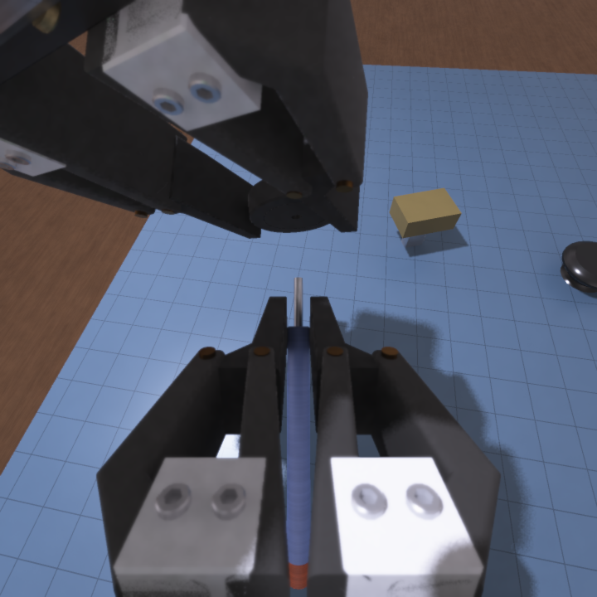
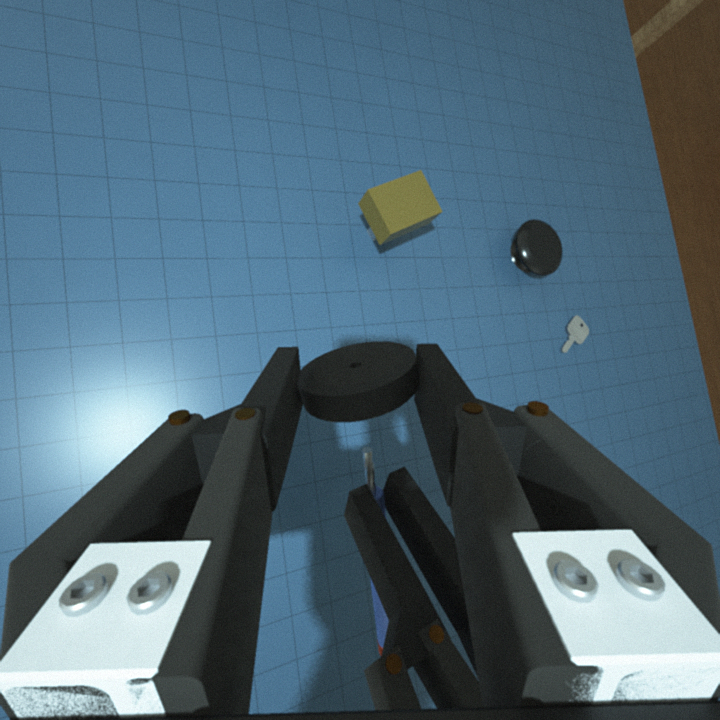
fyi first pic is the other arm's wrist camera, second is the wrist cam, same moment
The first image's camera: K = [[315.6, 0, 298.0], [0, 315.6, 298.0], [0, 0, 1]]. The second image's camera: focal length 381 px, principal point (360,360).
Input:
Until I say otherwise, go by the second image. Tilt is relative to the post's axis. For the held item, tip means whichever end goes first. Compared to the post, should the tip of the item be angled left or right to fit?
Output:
Left.
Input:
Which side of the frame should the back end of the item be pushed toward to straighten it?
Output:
Right
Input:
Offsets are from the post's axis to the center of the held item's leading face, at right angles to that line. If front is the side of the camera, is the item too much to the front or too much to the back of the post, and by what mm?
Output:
Too much to the front, 2.3 mm.
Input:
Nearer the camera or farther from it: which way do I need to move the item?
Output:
Farther from it.
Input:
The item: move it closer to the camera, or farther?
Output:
Farther
